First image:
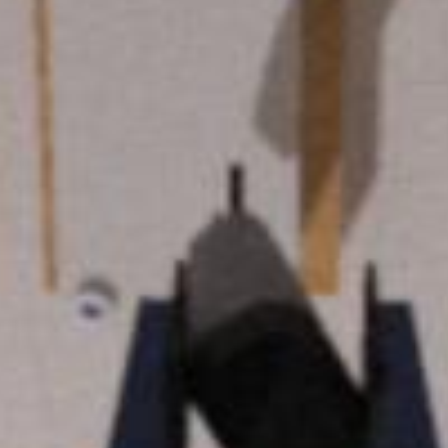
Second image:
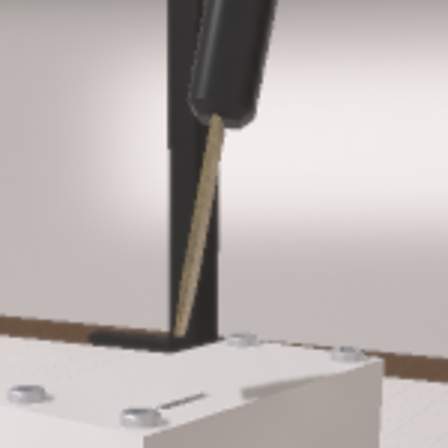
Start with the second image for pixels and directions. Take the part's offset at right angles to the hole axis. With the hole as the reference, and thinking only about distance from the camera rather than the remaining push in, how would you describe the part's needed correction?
Further from the camera
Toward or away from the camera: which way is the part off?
Toward the camera
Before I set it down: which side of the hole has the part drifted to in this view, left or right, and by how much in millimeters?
Left, 1.0 millimeters
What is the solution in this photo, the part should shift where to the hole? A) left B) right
B
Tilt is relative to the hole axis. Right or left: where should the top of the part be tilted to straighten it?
left
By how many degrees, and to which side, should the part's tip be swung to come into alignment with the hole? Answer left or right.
10.7 degrees, right
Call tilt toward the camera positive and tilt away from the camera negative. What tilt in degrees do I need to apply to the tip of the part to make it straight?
-8.8°
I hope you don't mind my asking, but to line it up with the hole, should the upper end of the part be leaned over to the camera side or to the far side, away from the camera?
Camera side
